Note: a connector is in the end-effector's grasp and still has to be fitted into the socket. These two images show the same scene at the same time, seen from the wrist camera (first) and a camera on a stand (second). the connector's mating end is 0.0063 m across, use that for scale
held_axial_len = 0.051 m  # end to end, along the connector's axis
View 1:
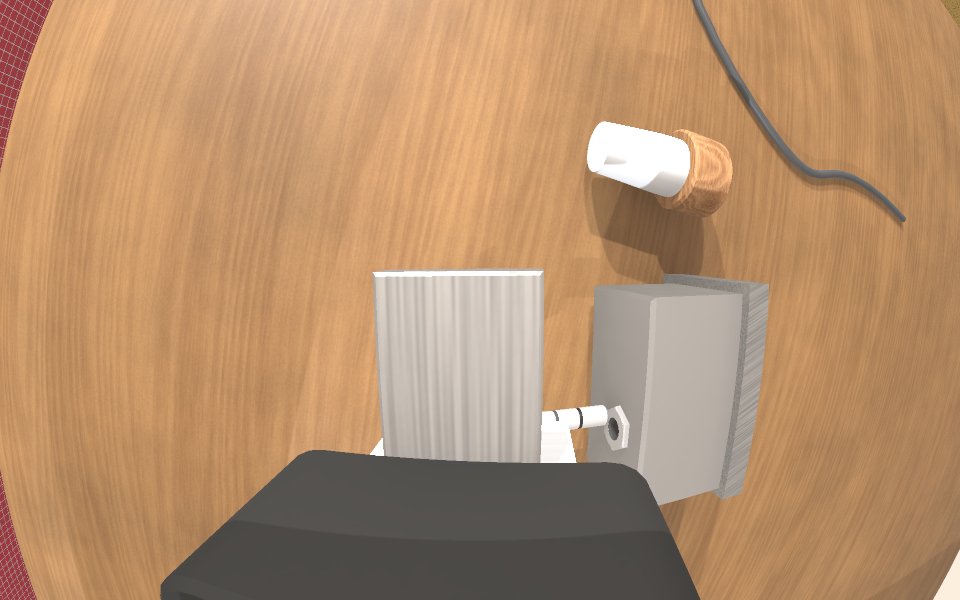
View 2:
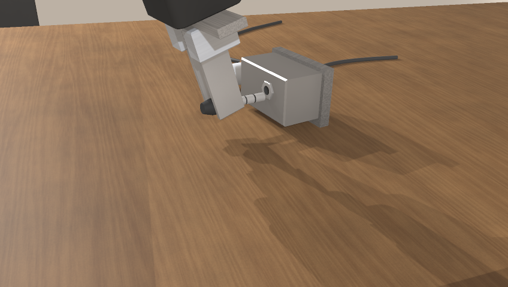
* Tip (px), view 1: [605, 414]
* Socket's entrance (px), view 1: [613, 429]
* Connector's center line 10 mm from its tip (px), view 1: [575, 418]
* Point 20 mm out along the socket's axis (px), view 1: [550, 437]
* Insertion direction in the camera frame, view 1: [0.98, -0.04, 0.19]
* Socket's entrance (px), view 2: [266, 90]
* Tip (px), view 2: [264, 96]
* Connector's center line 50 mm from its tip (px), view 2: [204, 108]
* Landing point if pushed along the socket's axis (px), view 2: [264, 96]
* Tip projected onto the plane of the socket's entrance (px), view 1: [605, 414]
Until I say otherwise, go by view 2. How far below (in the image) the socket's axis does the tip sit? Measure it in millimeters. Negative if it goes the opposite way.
+3.9
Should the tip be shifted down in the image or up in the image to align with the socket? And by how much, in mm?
Up, 3.9 mm
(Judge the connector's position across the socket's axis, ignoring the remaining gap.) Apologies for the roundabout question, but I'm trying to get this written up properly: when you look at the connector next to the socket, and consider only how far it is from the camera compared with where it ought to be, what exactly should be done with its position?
Move it closer to the camera
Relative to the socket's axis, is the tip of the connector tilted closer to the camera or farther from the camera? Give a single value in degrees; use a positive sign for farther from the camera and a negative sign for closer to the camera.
0
